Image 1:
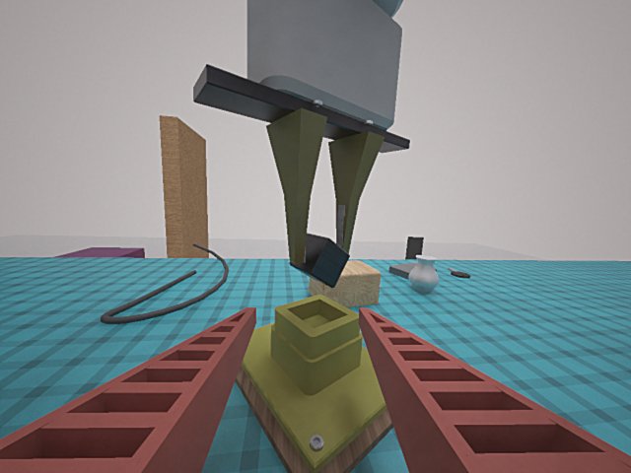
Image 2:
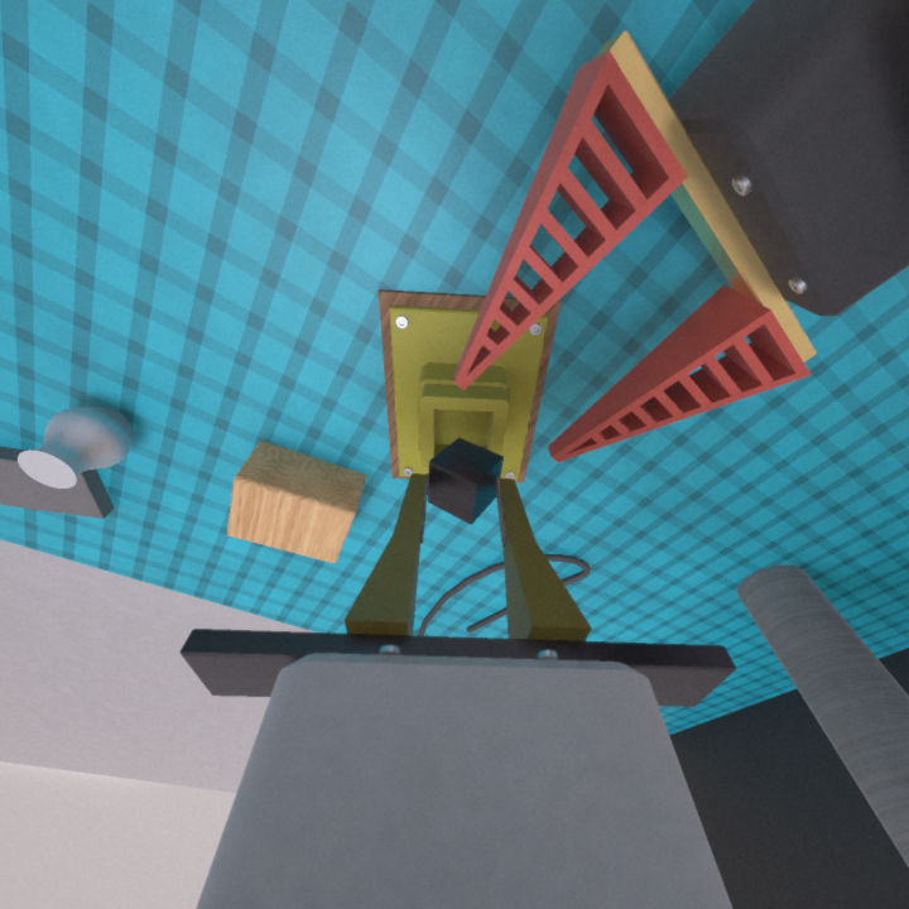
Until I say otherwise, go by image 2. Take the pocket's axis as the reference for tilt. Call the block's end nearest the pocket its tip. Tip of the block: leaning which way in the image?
Right
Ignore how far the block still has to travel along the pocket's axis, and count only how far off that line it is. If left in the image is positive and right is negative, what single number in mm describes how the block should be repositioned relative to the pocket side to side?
+7 mm
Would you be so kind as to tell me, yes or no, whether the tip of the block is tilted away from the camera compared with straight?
Yes
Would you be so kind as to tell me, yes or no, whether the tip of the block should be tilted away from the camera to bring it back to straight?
No
